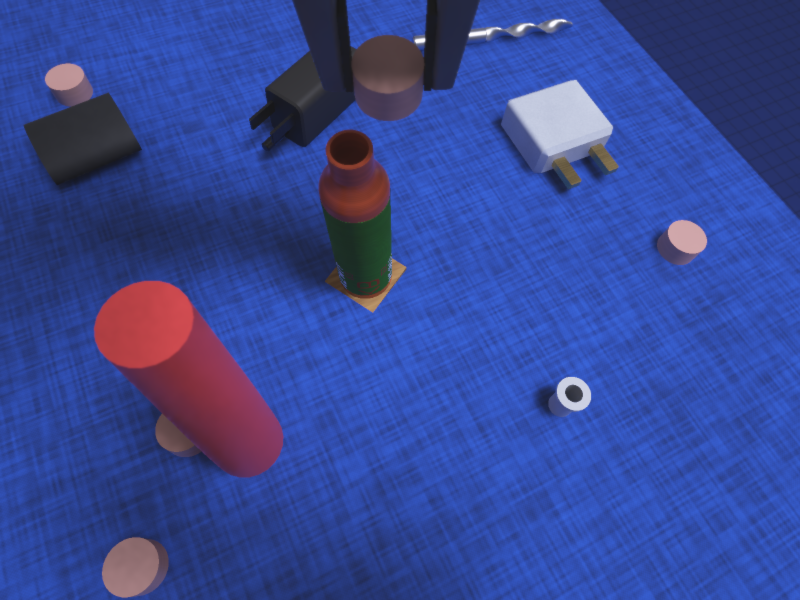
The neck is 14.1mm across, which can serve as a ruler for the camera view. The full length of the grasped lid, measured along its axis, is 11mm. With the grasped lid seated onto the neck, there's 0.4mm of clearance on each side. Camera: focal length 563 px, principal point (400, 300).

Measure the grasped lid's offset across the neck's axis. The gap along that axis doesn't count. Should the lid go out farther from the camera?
No
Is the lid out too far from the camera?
Yes
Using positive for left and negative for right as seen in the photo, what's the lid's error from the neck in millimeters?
-12.1 mm
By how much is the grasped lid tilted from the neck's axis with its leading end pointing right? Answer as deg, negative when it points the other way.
0
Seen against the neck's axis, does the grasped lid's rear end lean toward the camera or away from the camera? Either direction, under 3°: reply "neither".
neither
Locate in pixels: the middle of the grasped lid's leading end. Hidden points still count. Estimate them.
(388, 93)
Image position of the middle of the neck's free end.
(349, 148)
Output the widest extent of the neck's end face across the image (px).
48 px
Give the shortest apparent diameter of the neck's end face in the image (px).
40 px
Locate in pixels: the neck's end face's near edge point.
(350, 168)
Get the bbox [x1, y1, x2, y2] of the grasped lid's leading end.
[354, 66, 422, 121]
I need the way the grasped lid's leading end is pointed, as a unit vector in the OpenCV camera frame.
[0.00, 0.33, 0.94]
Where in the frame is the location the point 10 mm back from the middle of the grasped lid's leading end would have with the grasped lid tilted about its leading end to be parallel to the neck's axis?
(388, 65)
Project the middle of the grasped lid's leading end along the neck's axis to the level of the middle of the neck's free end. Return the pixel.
(389, 136)
